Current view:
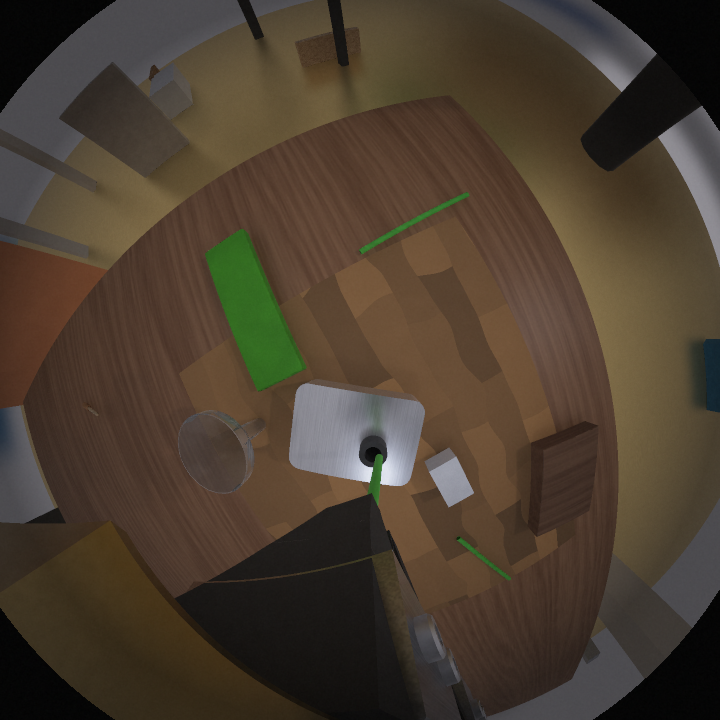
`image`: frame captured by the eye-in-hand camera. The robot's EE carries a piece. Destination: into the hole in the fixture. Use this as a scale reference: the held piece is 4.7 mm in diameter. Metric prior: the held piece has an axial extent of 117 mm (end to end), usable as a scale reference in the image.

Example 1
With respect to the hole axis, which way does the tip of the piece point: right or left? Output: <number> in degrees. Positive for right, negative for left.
+3
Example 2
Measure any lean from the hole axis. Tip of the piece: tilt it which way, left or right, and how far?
3° to the left
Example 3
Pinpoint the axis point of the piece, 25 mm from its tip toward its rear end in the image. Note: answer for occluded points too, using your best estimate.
(377, 468)
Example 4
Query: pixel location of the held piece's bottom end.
(379, 457)
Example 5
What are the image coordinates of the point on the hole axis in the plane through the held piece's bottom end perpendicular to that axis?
(373, 459)
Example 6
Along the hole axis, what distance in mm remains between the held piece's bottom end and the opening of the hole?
7.1 mm
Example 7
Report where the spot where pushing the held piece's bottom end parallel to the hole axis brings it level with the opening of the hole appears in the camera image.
(379, 453)
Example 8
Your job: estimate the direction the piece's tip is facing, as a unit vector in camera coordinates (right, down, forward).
[0.13, 0.13, 0.98]
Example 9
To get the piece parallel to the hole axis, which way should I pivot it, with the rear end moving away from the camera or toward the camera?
away
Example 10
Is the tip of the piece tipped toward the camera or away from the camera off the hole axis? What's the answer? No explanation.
away
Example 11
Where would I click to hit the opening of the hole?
(373, 454)
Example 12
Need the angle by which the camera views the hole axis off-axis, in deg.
22°
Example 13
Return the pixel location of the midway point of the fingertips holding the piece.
(363, 527)
